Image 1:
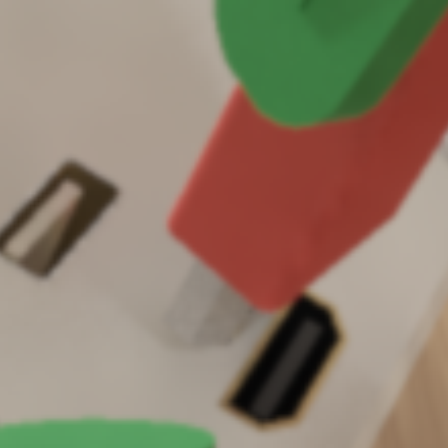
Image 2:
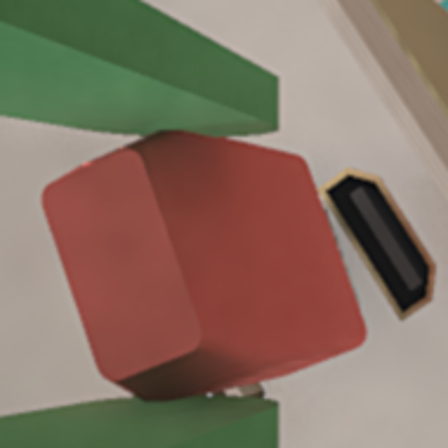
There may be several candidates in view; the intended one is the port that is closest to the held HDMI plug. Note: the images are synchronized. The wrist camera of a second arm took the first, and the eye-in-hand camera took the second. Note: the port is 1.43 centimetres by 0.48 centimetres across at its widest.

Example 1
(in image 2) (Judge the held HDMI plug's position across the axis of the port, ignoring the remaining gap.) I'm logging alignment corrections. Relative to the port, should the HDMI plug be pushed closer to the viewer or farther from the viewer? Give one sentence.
It should be pushed closer to the viewer.
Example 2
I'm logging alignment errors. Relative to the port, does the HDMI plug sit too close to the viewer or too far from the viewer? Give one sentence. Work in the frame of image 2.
It sits too far from the viewer.
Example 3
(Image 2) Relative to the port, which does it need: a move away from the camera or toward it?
toward
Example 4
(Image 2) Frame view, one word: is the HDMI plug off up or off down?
down
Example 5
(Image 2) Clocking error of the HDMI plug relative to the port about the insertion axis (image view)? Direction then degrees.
CW 12.8 deg
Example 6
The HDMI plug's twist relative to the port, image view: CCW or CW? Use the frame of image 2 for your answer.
CW
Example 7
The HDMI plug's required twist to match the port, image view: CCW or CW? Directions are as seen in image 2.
CCW
